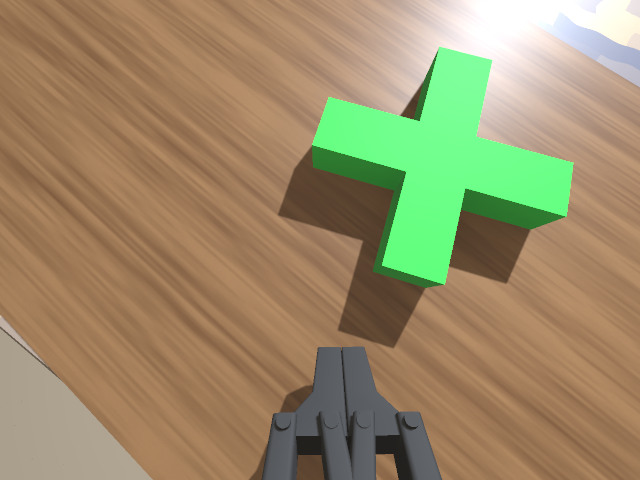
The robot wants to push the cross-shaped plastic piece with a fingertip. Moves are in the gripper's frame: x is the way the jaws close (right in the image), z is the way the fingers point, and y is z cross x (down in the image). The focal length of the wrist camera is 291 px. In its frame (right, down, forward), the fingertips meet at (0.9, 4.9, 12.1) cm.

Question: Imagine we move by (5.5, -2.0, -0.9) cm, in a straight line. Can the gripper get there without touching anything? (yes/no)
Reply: yes

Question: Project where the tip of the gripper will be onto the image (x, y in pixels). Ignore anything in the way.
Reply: (500, 345)
